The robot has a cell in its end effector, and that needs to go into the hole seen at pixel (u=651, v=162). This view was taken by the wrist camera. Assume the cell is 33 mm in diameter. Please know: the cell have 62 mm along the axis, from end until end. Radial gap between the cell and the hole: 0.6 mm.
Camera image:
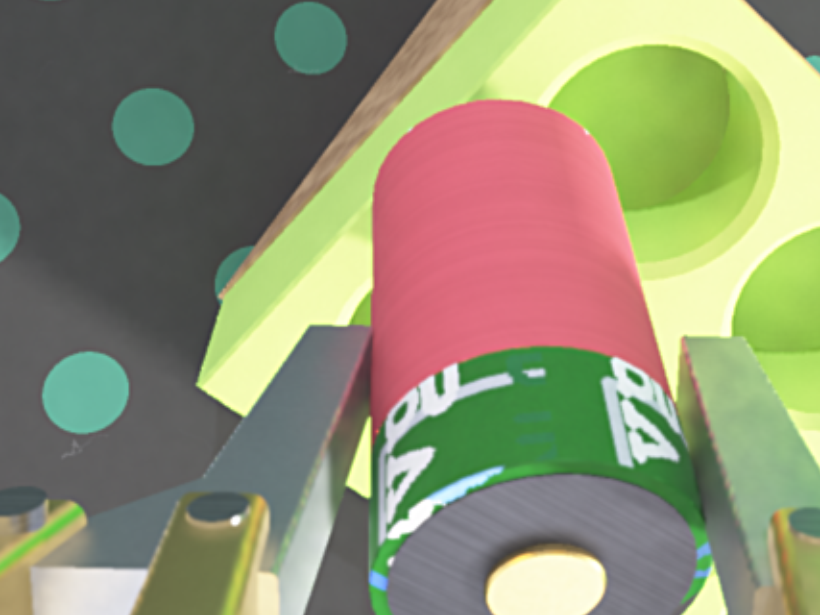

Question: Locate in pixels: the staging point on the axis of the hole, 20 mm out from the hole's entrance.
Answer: [680, 219]
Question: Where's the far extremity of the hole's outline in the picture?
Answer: [681, 262]
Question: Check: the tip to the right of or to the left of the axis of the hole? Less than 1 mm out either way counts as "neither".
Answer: Left
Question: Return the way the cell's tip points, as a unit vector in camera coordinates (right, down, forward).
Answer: [-0.12, -0.56, 0.82]
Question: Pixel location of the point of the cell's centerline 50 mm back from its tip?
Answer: [532, 488]
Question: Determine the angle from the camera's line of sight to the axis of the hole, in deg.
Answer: 24.2°
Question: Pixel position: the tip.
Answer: [493, 199]
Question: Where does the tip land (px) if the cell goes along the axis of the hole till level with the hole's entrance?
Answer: [490, 181]
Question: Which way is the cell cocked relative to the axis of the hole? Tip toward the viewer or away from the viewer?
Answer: Toward
